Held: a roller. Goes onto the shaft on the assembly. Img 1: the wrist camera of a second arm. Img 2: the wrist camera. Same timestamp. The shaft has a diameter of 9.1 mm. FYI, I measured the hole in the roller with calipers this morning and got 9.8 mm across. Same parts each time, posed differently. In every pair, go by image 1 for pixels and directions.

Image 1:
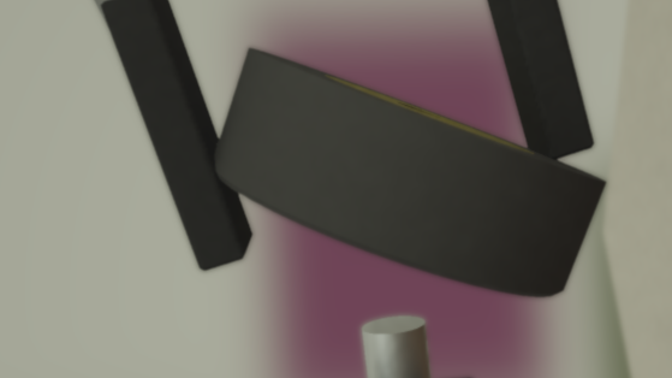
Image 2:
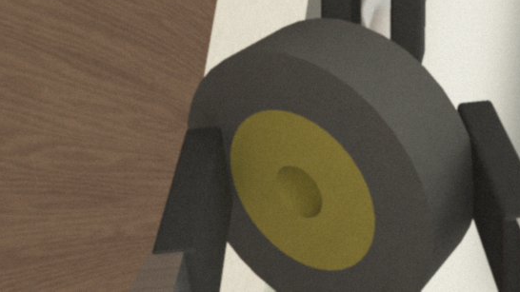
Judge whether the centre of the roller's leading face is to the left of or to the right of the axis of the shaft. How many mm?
Right, 1 mm

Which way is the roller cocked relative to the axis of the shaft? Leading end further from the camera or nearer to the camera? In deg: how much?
Nearer, 1°

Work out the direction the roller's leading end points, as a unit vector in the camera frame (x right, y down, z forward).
[-0.35, 0.92, 0.18]

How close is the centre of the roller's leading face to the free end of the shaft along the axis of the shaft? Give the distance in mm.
13 mm

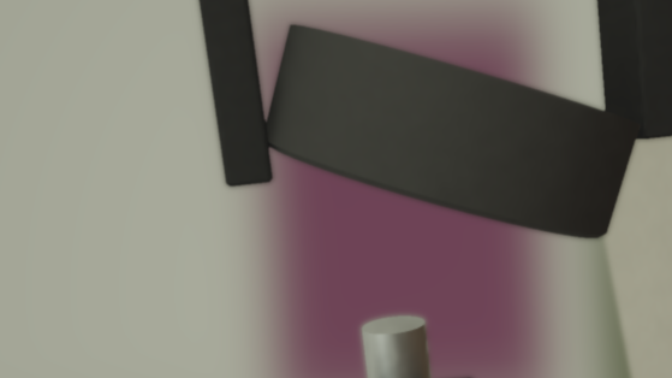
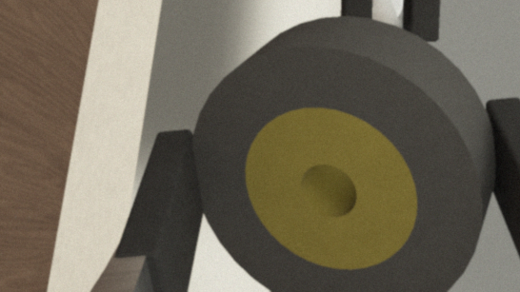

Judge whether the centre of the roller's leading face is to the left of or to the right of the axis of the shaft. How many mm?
Right, 8 mm

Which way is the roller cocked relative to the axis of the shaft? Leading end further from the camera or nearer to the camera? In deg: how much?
Nearer, 3°

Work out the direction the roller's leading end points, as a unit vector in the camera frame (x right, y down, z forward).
[-0.27, 0.95, 0.17]

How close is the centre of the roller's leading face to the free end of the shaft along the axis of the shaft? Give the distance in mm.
17 mm

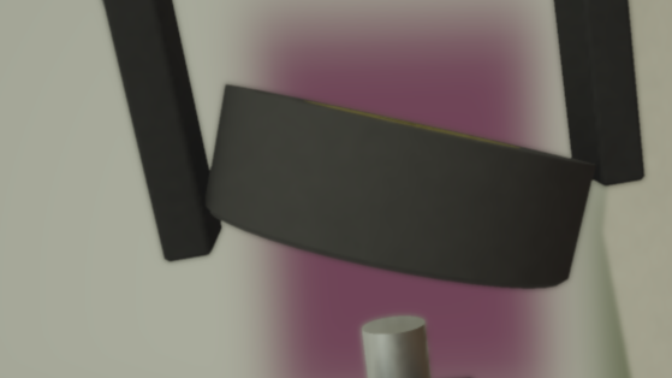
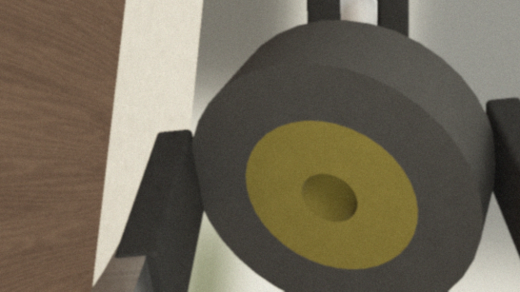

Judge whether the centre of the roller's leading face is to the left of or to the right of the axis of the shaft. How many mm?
Right, 1 mm

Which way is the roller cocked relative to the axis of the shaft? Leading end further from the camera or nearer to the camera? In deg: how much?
Nearer, 3°

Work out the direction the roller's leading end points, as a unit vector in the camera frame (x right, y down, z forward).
[-0.21, 0.96, 0.17]

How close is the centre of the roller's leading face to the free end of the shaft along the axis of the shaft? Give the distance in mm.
11 mm
